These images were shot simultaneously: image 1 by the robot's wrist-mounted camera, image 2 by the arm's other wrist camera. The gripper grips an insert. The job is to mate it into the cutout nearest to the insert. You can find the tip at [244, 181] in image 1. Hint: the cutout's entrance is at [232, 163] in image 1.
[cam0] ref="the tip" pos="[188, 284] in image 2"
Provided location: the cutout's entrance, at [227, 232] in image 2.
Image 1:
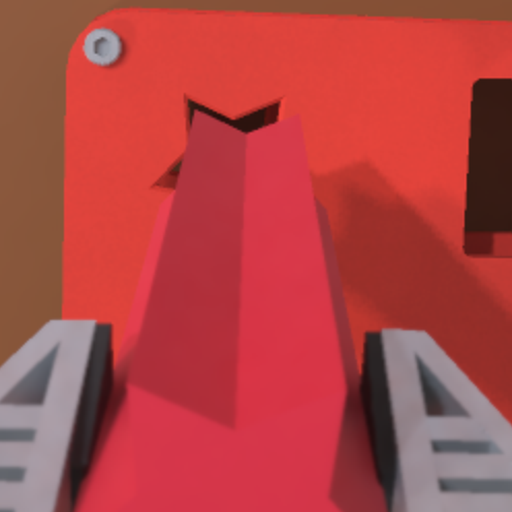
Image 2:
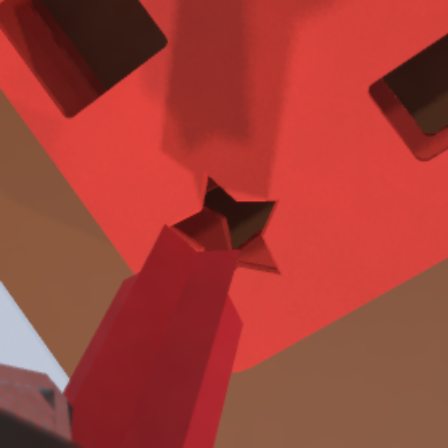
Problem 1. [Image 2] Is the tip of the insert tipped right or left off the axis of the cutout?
left
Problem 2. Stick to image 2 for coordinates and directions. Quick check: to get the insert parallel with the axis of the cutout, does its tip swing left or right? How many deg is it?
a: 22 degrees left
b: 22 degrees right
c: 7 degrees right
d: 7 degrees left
c
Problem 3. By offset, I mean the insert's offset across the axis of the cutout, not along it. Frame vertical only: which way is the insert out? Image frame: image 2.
Toward the bottom
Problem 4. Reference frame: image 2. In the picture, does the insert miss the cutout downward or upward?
It misses downward in the picture.
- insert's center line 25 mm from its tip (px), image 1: [242, 233]
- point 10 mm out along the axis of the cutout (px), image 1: [237, 173]
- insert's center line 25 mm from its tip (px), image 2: [162, 349]
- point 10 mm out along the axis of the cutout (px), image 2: [214, 250]
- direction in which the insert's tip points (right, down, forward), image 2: [0.26, -0.20, 0.94]
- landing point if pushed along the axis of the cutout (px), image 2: [222, 236]
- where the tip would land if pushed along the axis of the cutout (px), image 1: [232, 154]
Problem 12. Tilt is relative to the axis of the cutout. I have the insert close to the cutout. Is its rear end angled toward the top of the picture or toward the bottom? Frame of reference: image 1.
Bottom
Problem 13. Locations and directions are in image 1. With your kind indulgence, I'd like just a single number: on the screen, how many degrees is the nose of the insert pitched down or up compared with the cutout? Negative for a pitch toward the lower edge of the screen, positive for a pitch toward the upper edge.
+5°
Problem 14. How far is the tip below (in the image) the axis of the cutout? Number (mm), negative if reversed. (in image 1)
-1.4
